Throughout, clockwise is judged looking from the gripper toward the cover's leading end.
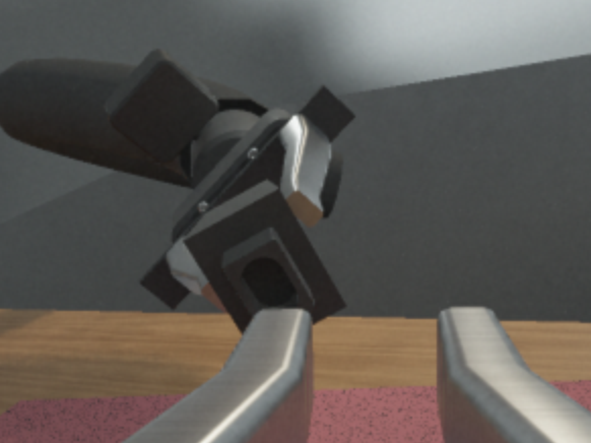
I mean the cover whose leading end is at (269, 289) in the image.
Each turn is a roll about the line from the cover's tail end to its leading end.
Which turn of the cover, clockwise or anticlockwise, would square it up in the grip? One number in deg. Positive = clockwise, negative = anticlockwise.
18
